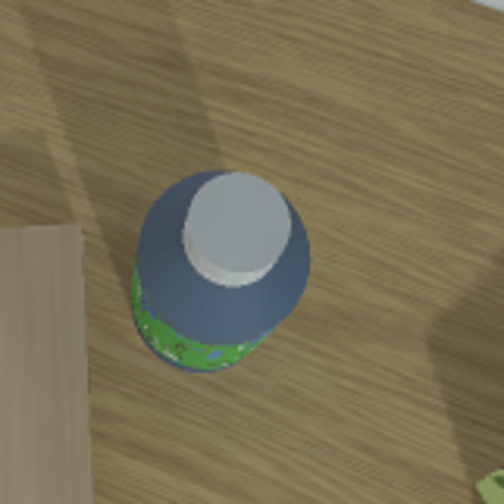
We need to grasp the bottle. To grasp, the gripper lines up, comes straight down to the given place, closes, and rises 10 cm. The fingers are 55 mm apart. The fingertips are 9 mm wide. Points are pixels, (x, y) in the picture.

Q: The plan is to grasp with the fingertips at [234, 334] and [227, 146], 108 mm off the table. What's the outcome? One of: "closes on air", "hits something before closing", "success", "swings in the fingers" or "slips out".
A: success
